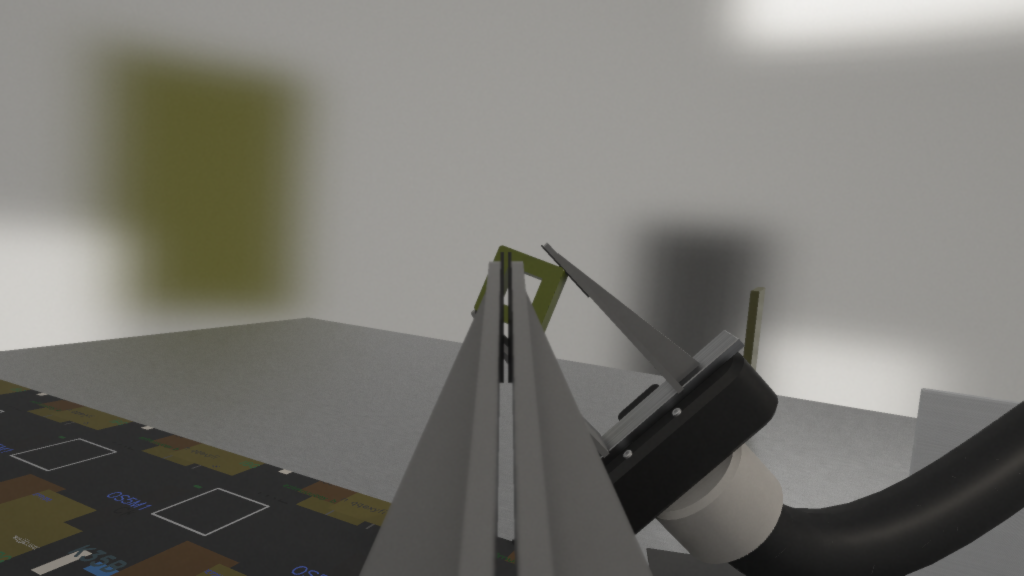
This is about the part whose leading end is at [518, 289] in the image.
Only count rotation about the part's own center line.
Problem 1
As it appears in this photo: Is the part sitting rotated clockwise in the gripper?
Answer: no
